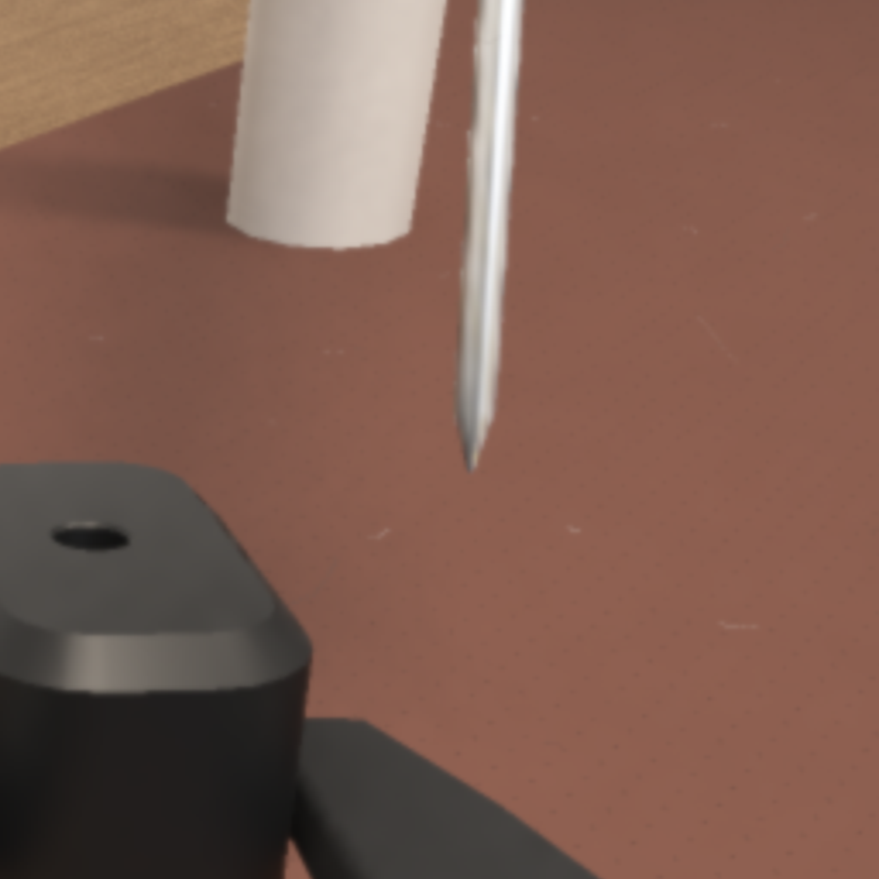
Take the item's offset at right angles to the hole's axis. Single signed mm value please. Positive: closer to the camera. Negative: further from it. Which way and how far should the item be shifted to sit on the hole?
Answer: 18.1
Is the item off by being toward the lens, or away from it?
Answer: Away from the lens, 18.1 mm.
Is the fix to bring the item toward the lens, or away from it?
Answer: Toward the lens, 18.1 mm.
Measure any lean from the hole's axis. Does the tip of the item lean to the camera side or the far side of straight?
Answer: It leans to the camera side, by 11.9°.
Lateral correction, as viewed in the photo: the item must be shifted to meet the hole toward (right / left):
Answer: Left
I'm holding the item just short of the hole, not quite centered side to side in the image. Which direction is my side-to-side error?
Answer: Rightward.
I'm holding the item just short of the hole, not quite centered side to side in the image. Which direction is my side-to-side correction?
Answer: Leftward.
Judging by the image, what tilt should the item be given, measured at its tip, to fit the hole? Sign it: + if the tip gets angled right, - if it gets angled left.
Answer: -4.0°
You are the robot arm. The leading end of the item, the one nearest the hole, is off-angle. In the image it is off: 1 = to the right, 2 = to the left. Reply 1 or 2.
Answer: 1
